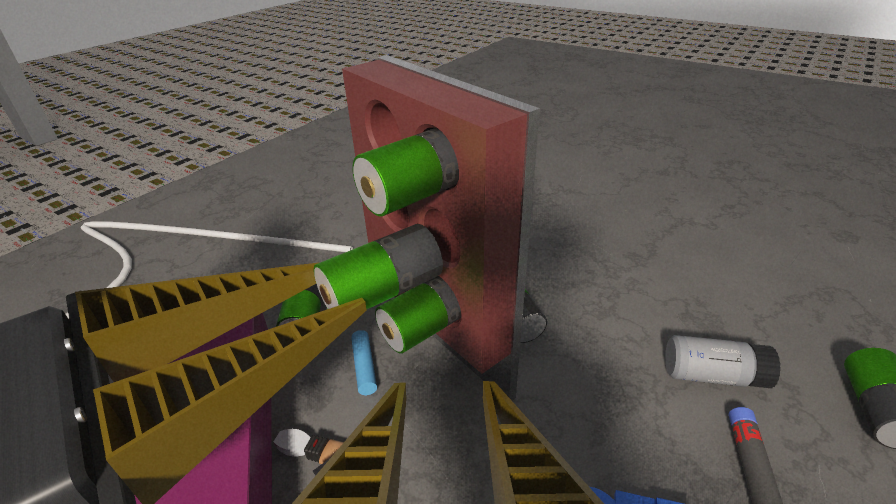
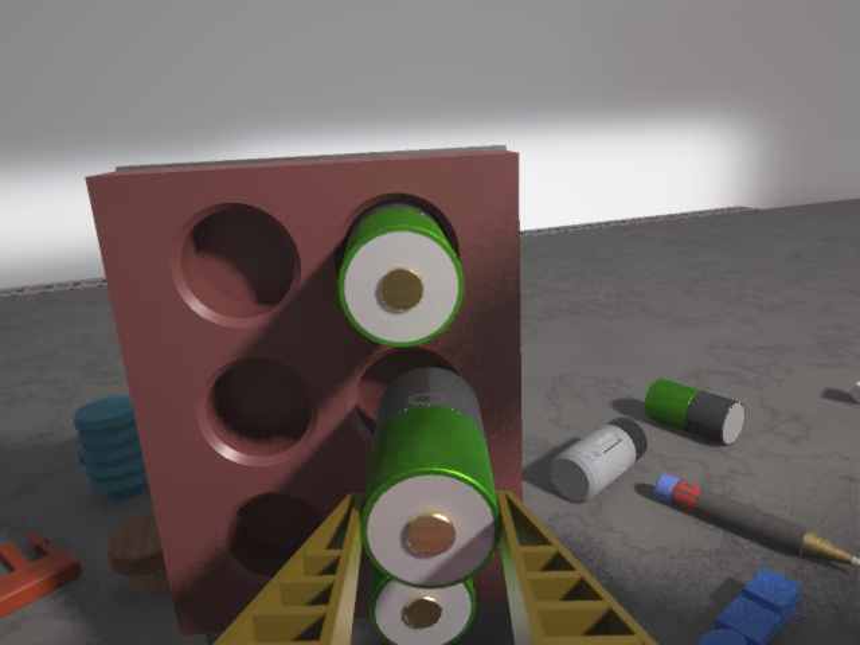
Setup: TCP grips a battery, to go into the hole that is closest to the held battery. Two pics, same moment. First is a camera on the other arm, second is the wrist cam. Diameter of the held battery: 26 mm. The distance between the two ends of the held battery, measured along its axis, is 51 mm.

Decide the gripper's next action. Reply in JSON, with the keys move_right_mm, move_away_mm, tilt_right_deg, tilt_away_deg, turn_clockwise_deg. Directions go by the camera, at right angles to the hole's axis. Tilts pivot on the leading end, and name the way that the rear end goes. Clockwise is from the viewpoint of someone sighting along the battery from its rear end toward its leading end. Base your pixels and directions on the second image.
{"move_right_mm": -5.4, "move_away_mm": 0.6, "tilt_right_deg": 4, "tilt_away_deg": 0, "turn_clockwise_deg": 0}
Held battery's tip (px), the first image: (427, 249)
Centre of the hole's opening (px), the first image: (438, 237)
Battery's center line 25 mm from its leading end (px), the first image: (379, 270)
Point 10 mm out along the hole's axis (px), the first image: (421, 245)
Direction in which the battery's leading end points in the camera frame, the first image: [0.81, -0.36, 0.45]
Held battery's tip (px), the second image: (429, 413)
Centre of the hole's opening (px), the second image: (407, 401)
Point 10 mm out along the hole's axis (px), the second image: (408, 417)
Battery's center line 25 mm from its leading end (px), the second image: (429, 463)
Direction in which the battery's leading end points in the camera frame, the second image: [-0.01, -0.30, 0.95]
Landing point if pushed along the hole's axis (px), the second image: (426, 396)
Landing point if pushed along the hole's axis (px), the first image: (445, 240)
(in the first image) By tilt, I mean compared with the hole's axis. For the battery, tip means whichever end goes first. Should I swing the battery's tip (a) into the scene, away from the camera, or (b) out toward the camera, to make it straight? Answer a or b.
a
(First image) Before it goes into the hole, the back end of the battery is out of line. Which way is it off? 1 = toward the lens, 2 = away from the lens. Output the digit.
2
